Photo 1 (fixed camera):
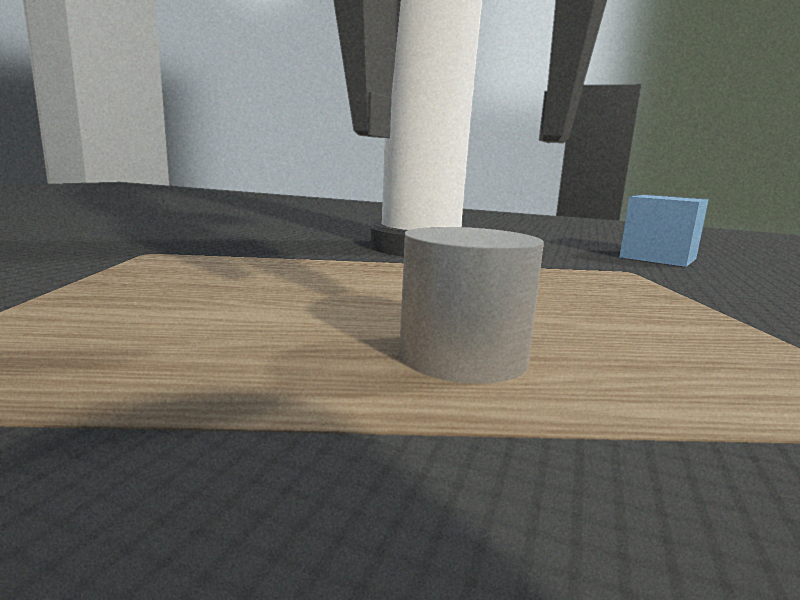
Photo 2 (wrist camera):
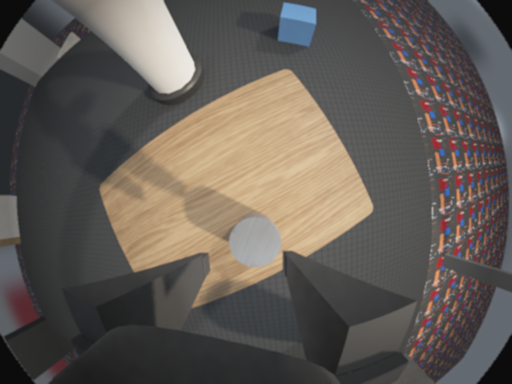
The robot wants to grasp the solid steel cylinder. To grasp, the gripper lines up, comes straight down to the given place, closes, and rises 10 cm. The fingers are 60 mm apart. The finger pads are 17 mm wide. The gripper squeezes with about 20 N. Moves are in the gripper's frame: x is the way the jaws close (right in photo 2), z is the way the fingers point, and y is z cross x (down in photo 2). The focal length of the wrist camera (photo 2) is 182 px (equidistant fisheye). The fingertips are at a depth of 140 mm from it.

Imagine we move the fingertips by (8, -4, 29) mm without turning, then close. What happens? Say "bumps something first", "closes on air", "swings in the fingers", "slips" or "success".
closes on air

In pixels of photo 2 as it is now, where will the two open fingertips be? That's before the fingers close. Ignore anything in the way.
(225, 247) and (287, 245)

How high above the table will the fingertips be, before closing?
55 mm

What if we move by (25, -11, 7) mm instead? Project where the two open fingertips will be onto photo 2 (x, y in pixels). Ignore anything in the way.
(239, 246) and (310, 242)

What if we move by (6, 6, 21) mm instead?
(221, 259) and (285, 257)
